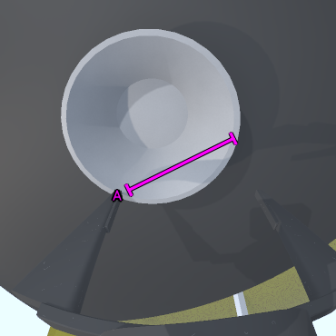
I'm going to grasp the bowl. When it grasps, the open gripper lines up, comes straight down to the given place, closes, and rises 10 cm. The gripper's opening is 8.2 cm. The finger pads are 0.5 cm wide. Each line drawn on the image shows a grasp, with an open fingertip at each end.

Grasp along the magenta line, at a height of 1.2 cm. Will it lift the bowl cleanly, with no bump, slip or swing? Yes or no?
No
